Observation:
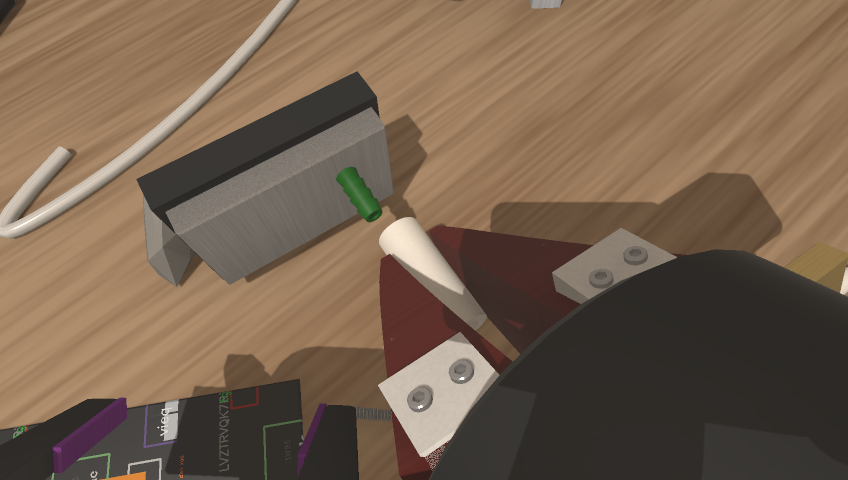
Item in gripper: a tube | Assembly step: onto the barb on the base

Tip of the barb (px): [374, 216]
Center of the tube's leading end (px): [397, 231]
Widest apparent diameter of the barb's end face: 19 px
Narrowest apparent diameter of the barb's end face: 8 px
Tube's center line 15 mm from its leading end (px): [424, 270]
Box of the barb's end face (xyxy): [366, 209, 382, 222]
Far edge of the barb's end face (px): [376, 219]
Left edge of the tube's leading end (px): [379, 244]
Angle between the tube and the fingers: 28 deg
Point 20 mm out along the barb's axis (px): [410, 268]
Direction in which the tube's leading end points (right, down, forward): [-0.53, -0.73, 0.42]
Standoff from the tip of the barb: 8.3 mm
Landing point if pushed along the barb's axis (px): [383, 211]
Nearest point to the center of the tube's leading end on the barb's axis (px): [388, 237]
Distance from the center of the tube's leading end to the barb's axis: 3.0 mm
